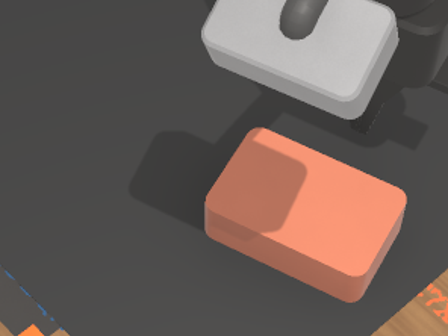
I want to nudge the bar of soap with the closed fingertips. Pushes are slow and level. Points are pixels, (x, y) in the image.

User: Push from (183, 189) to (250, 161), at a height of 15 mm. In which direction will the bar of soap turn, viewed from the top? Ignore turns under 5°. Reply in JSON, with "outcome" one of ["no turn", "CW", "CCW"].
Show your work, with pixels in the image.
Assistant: In the image, it goes mostly right.
The center of mass is at (304, 213).
The push's line passes above the center of mass.
Pushing right, above the center of mass, turns it clockwise.
Answer: {"outcome": "CW"}
